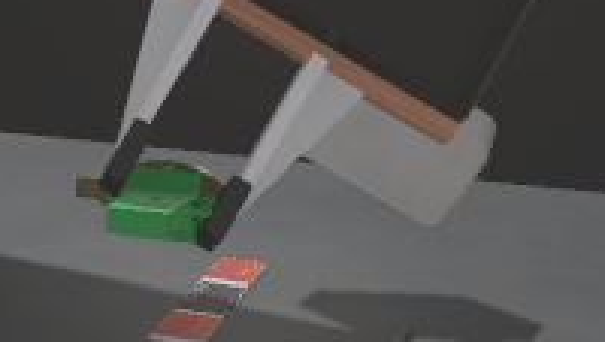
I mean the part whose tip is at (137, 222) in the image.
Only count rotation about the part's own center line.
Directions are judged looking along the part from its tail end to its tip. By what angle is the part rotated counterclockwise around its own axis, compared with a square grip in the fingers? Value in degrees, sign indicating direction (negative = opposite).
-25
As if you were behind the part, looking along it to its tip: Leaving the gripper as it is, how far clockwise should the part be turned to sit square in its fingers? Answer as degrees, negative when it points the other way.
-25
